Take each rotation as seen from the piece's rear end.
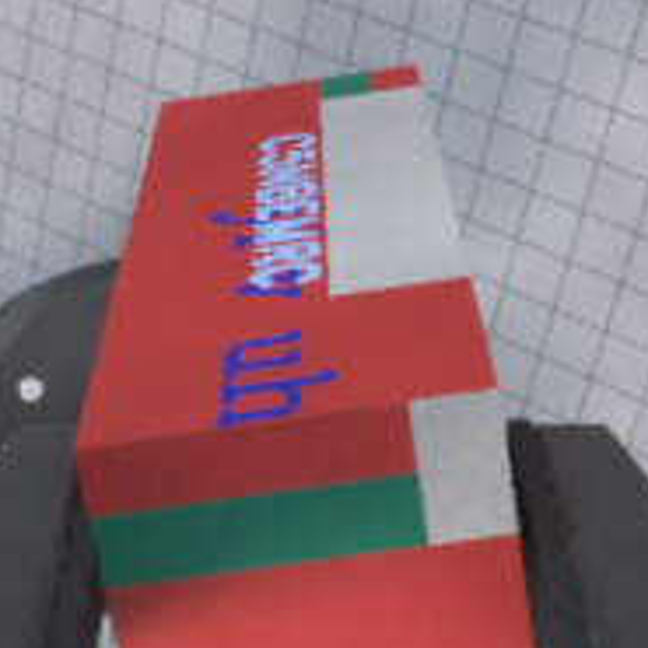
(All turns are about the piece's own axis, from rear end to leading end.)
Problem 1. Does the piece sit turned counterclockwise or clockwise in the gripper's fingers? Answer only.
counterclockwise
